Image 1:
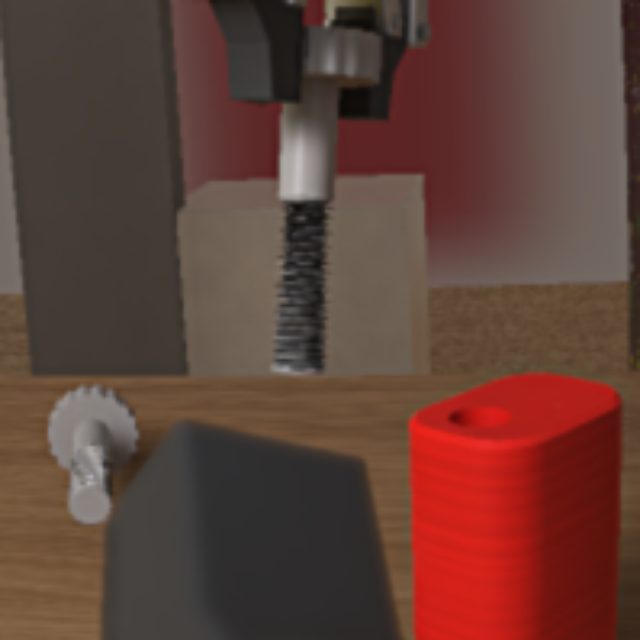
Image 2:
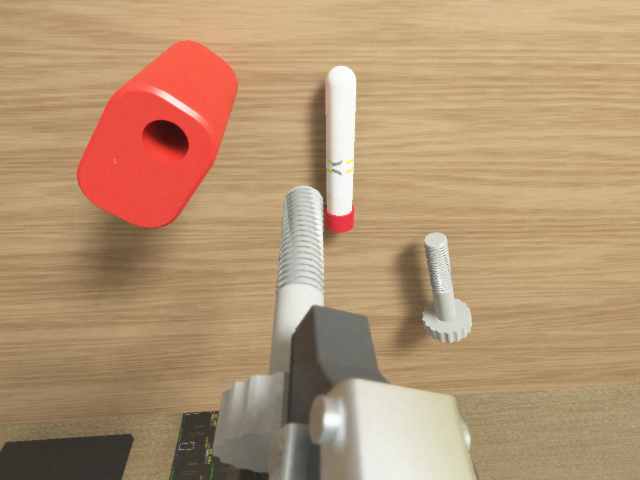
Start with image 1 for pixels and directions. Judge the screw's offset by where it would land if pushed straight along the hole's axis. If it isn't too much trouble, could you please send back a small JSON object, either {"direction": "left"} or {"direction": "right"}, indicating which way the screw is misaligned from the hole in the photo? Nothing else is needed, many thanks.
{"direction": "left"}

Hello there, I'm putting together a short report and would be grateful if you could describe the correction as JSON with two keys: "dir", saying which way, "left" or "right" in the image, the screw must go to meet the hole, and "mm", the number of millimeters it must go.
{"dir": "right", "mm": 36.1}

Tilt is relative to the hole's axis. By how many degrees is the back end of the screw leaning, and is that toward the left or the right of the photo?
5.4°, toward the right.

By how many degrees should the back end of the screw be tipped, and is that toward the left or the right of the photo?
5.4°, toward the left.

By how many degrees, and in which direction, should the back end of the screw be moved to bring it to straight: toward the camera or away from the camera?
10.0°, toward the camera

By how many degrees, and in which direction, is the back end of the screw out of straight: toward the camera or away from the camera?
10.0°, away from the camera

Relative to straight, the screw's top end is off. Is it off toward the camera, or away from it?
away

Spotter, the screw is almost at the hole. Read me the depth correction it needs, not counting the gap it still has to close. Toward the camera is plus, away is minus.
+21.7 mm

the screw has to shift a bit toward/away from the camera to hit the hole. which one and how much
toward, 21.7 mm
